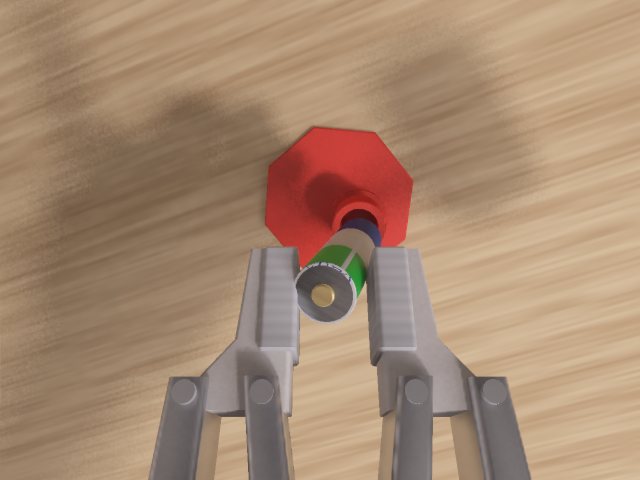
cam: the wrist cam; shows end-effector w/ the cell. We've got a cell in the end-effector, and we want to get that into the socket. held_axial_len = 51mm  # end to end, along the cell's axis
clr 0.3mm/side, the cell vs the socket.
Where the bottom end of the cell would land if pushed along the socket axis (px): (359, 225)
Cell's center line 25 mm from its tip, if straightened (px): (359, 260)
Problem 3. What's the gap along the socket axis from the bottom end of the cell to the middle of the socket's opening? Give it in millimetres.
Hard to tell from nearly end-on: roughly 19 to 37 mm. A look from the side would settle it.
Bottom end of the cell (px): (359, 239)
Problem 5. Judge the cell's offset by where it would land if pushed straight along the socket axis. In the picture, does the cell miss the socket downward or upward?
It misses upward in the picture.
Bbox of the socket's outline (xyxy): [339, 208, 378, 247]
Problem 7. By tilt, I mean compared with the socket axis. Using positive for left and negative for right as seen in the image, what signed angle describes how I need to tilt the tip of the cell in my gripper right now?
9°
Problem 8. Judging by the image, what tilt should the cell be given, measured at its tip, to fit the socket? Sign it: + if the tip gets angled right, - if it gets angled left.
-9°
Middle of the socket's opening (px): (358, 228)
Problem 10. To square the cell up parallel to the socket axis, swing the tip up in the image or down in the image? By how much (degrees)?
1 deg down
